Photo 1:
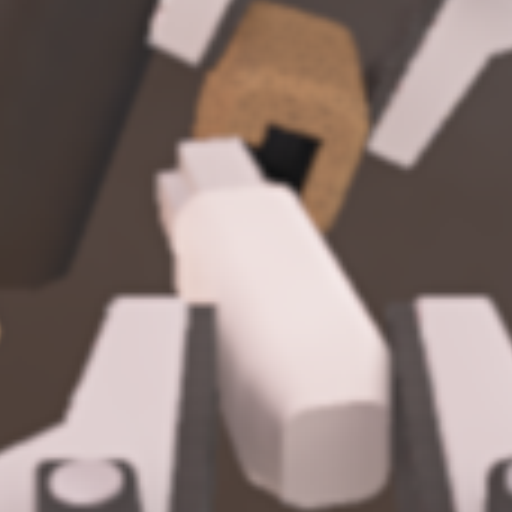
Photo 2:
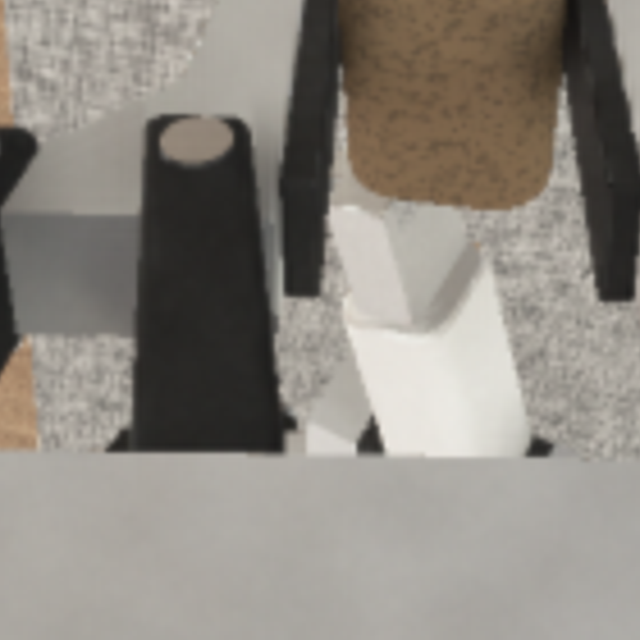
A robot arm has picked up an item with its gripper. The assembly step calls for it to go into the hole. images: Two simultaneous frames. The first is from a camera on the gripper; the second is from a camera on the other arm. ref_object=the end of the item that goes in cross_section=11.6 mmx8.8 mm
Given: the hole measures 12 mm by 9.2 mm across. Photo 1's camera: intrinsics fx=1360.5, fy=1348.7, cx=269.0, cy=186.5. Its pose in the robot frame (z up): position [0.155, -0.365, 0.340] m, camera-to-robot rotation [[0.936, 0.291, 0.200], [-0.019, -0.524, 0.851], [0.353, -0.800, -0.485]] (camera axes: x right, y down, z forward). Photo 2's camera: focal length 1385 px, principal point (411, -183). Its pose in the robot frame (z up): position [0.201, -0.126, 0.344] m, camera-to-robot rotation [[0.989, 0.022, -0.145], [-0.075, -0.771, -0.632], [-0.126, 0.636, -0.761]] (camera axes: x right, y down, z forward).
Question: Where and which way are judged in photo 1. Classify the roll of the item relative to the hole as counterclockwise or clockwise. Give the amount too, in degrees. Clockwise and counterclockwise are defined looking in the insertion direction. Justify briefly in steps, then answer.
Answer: Across its leading end, its midline runs from (169, 192) to (248, 184)
Matched to the hole, that would run from (171, 181) to (246, 196)
So it's rolled about 18° counterclockwise
Answer: 18° counterclockwise
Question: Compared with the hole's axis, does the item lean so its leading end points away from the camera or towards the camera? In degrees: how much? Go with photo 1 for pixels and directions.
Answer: 3° away
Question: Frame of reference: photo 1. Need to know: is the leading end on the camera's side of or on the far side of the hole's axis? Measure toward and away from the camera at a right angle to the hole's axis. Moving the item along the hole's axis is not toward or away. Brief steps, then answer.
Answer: Photo 1: leading end at (209, 188), hole at (279, 173)
Photo 2: leading end at (381, 167), hole at (466, 117)
Let g be the gap along the axis, d the offset away from photo 1's camera, and s the offset to the right in photo 1
s ≈ -8.0 mm
In photo 1 it looks 1.5 mm out along the axis: 0.44 g + 0.9 d + 0.05 s = 1.5
In photo 2 it looks 4.9 mm out along the axis: 0.67 g - 0.68 d + 0.3 s = 4.9
Solving: g = 8.7 mm, d = -2.1 mm
Answer: Camera's side
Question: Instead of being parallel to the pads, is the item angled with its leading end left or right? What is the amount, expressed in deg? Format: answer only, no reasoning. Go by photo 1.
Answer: 13° left
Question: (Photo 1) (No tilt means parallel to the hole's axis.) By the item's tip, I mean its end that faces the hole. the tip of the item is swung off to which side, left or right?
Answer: left
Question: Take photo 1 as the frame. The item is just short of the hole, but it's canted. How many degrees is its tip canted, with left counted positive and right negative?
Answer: +13°
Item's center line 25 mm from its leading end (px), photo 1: (260, 295)
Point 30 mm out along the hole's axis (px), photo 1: (282, 308)
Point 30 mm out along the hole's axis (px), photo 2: (465, 314)
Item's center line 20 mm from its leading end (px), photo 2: (423, 314)
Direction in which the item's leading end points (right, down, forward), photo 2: [-0.21, -0.87, -0.45]
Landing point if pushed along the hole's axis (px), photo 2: (378, 105)
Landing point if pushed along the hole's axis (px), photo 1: (211, 155)
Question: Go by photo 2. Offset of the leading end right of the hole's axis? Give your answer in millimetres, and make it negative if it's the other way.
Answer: -8.1
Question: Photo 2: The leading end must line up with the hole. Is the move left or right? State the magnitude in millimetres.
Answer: 8.1 mm right
